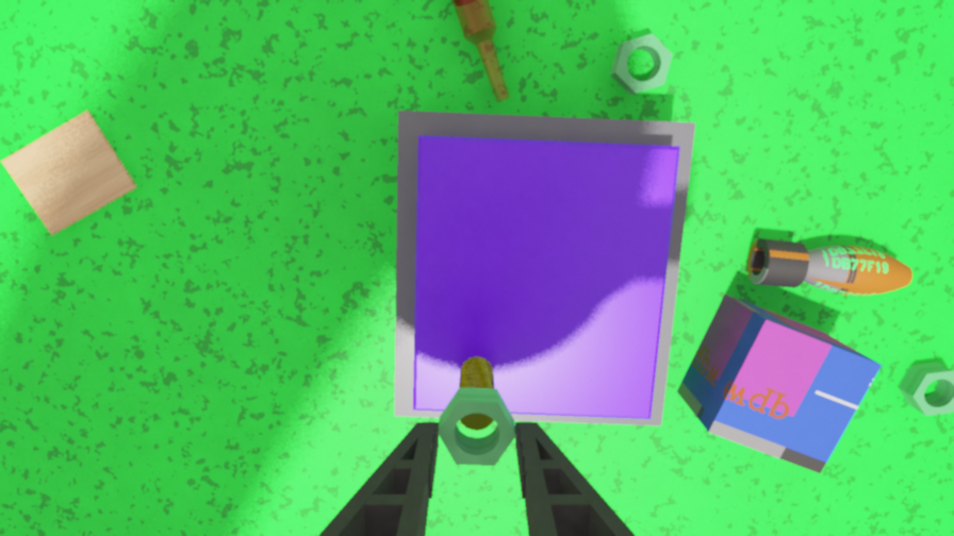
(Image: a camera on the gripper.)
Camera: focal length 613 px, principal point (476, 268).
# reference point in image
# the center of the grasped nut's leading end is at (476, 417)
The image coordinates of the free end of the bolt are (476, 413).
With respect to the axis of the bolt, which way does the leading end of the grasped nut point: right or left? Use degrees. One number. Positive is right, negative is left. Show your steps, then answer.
Leading end at (476, 417)
10 mm back along its center line: (476, 437)
If it were straight, that would be at (476, 437)
The difference has a component of 0.0 px left
At about 4.33 px/mm, that's 0.0 / 4.33 = 0.0 mm
Its rear end leans asin(0.0 / 10) = 0° that way
Answer: 0
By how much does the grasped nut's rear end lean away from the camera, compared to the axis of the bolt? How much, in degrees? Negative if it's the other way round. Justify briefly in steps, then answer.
Leading end at (476, 417)
10 mm back along its center line: (476, 437)
If it were straight, that would be at (476, 437)
The difference has a component of 0.0 px farther from the camera
At about 3.97 px/mm, that's 0.0 / 3.97 = 0.0 mm
Its rear end leans asin(0.0 / 10) = 0° that way
Answer: 0
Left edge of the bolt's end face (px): (457, 413)
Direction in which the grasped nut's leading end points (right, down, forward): [0.00, -0.21, 0.98]
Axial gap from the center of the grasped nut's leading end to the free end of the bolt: 2.7 mm
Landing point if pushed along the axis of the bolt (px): (476, 412)
